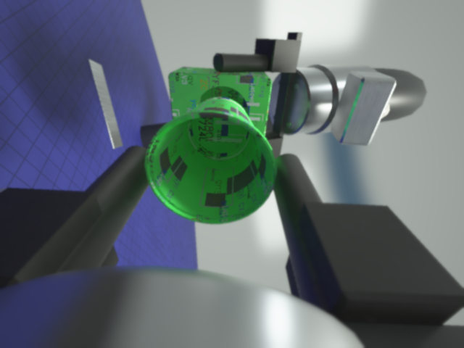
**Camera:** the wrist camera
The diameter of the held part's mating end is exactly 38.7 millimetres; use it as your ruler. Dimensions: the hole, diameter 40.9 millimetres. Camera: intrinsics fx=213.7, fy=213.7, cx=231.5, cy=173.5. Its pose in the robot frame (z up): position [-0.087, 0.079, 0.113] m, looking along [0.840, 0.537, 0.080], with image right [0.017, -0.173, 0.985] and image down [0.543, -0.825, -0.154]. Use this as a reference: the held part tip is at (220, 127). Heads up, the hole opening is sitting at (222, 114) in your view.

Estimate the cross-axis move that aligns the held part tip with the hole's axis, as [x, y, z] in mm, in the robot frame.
[-0.2, 0.1, 0.0]
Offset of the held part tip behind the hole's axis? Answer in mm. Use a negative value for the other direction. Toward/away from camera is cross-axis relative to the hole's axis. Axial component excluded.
0.2
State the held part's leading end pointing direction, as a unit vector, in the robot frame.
[0.43, 0.89, 0.16]
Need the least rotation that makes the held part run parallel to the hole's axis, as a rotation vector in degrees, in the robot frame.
[0, 0, 0]
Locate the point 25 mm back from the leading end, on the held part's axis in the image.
(217, 142)
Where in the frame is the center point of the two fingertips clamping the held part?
(213, 166)
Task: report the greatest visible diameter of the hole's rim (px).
53
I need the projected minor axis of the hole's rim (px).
52
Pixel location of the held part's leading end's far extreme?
(215, 153)
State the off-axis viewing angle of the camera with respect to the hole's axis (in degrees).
17
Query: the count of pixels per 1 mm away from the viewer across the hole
1.3
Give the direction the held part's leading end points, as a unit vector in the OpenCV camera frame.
[0.01, -0.53, 0.85]
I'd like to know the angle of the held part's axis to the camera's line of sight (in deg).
20
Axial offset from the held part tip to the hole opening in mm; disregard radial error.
Hard to tell at this size: about 17 to 35 mm. A closer look would settle it.
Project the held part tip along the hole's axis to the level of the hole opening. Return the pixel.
(222, 114)
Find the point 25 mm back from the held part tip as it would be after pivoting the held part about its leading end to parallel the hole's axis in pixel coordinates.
(217, 142)
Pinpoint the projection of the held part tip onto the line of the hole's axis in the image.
(220, 127)
